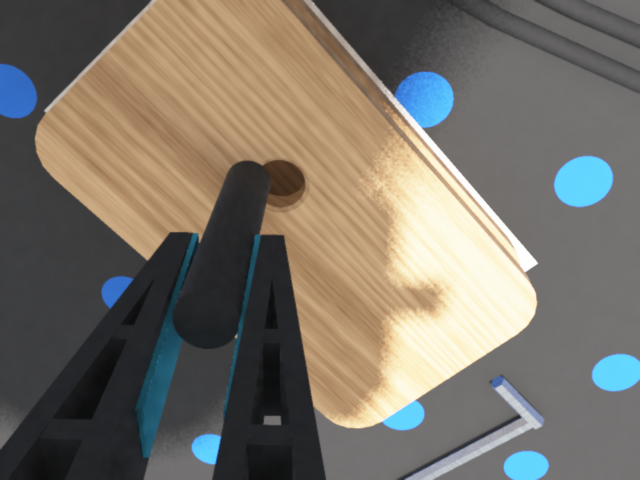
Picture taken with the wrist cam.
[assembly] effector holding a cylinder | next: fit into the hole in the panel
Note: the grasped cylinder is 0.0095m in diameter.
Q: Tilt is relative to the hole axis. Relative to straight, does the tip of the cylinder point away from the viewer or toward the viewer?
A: away
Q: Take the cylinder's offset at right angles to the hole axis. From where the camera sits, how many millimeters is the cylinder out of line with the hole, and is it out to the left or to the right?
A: 7 mm, to the left
